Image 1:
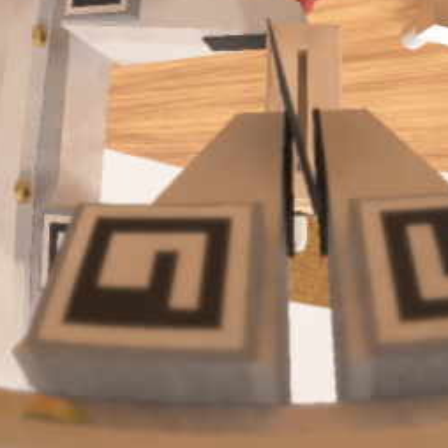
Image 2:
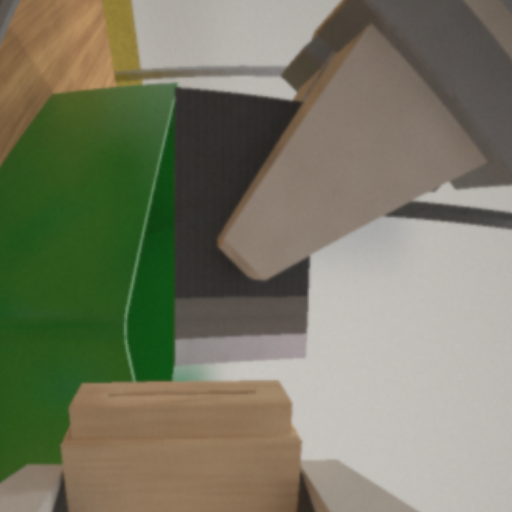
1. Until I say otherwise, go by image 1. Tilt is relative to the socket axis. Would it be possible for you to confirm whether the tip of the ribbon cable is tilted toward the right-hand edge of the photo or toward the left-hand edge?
It is tilted toward the left-hand edge.
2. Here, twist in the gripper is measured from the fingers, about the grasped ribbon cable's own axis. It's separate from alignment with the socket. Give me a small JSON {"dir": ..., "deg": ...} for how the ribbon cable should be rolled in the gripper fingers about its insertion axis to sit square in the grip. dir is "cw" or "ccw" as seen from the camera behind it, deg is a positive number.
{"dir": "cw", "deg": 13}
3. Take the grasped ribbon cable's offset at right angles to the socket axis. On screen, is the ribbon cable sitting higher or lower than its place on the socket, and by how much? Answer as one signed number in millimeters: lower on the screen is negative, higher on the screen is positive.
-9.8 mm
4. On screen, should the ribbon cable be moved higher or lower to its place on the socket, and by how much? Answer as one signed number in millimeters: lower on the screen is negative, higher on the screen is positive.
+9.8 mm
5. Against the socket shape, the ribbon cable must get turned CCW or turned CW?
CW
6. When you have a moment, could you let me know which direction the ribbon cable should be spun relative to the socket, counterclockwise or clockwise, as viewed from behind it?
Clockwise
